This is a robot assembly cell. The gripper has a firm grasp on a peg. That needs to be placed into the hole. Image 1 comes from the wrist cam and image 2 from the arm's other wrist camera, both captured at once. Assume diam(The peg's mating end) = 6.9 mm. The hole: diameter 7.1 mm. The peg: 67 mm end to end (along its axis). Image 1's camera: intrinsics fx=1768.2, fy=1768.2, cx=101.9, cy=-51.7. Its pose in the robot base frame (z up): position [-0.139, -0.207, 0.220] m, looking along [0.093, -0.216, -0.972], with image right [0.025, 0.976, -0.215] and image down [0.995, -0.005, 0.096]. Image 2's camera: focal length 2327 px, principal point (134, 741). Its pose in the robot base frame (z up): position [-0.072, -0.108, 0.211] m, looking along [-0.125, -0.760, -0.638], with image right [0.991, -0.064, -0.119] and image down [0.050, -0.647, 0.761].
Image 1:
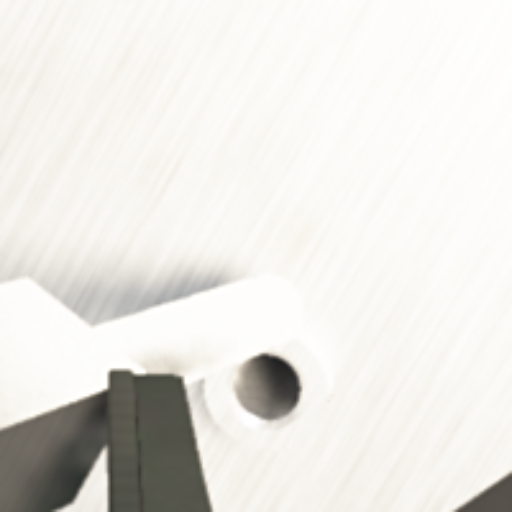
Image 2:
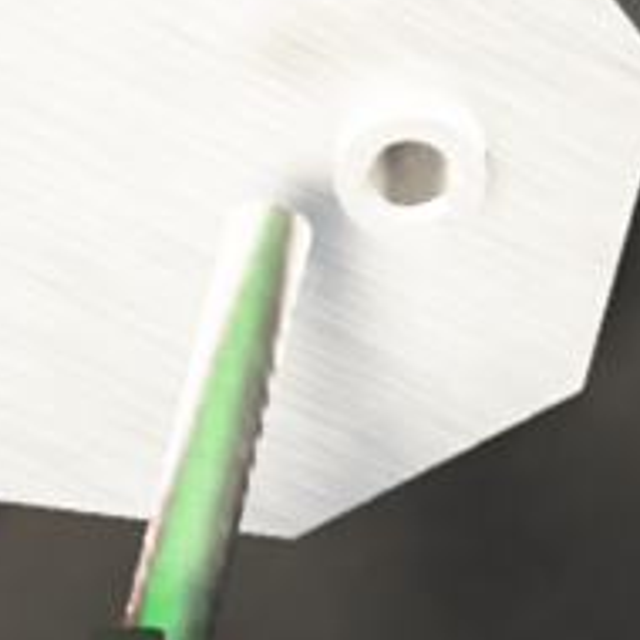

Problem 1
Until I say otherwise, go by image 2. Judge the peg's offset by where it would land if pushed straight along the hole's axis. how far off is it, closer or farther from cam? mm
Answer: closer, 0.8 mm
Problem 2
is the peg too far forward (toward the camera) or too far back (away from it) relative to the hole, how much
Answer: too far forward, 0.8 mm
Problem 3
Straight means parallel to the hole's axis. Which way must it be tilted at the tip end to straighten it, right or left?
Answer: left
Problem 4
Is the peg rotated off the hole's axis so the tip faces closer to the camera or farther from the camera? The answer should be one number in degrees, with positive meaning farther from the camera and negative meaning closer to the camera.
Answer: -17
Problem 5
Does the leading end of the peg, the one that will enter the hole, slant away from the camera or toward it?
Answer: toward
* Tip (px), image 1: (270, 310)
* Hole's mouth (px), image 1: (266, 389)
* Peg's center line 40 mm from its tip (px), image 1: (67, 383)
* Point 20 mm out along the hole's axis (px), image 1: (239, 463)
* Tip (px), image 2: (269, 227)
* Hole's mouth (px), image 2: (410, 180)
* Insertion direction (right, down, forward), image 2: [0.12, -0.76, 0.64]
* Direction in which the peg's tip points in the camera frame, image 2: [0.23, -0.90, 0.38]
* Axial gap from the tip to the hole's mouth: 9.3 mm
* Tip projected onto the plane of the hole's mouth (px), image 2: (278, 160)
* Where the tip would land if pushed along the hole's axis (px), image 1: (281, 283)
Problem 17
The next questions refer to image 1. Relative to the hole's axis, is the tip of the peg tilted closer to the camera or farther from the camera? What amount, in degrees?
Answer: Farther, 1 deg
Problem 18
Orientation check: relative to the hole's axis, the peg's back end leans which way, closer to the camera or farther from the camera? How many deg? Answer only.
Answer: Closer, 1 deg
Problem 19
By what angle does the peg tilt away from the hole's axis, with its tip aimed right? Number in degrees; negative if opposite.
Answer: 18
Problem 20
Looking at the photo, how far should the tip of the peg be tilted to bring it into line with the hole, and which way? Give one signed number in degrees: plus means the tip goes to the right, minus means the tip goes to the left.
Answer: -18°
